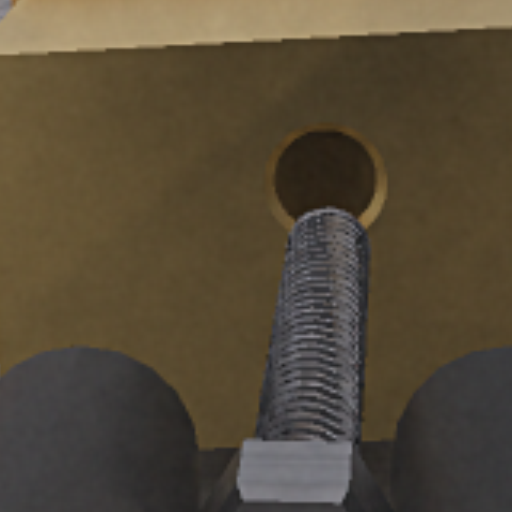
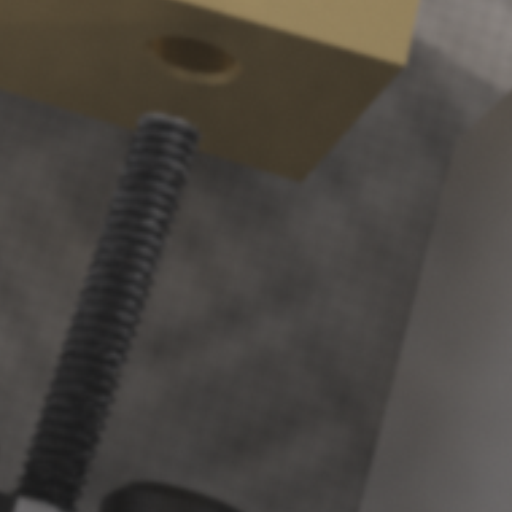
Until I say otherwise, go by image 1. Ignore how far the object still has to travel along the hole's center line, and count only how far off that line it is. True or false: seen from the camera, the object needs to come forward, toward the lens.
True
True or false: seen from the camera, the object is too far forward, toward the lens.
False
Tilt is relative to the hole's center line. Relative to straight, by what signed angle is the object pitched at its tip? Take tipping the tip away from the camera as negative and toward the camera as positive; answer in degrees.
+4°
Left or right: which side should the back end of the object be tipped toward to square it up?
Right
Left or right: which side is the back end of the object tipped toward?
Left
